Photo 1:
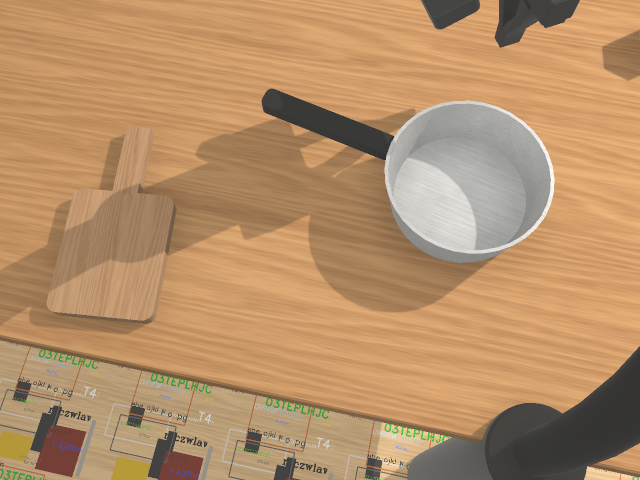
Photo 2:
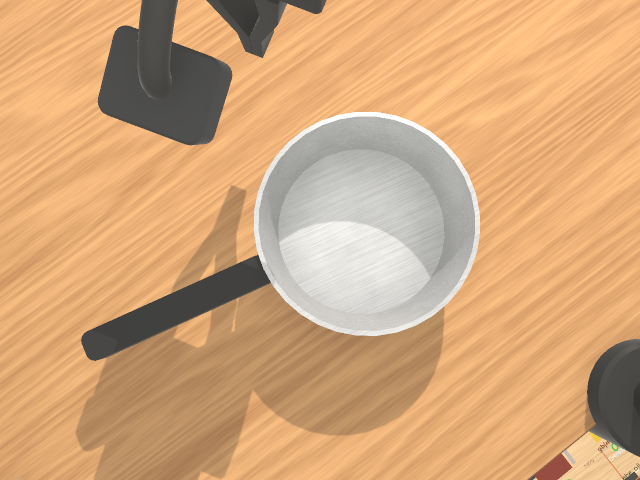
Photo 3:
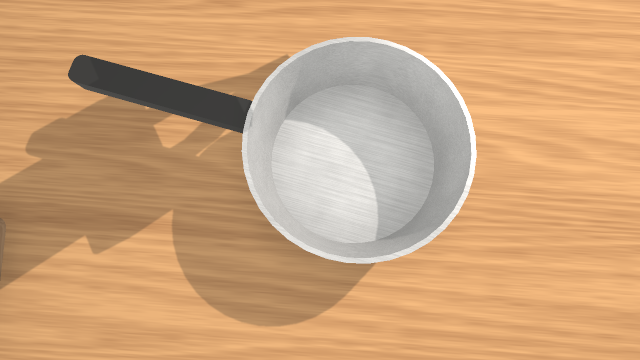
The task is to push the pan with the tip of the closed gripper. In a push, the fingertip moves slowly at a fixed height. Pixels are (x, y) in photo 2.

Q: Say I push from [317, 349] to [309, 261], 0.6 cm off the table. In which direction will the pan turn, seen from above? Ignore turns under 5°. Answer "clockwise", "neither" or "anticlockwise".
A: clockwise
